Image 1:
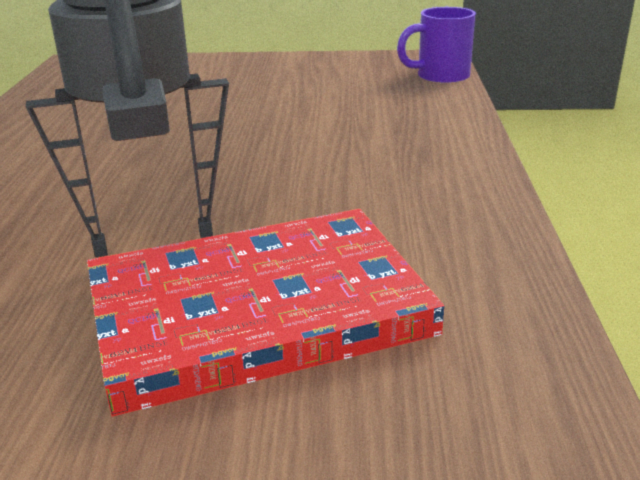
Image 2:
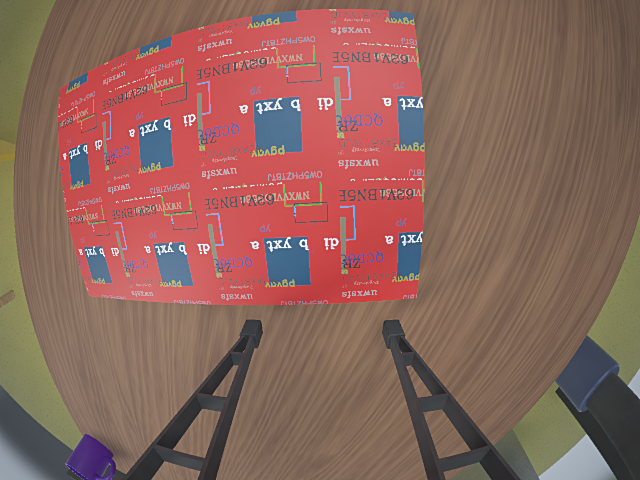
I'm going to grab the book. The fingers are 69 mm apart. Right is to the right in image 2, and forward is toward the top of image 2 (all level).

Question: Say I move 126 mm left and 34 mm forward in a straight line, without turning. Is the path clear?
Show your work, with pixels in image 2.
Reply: Path of the gripper's tip: (322, 328) to (122, 267)
Height above the table: 12 mm to 12 mm
After 52 mm, a finger hits the book at (158, 301).
Answer: No.
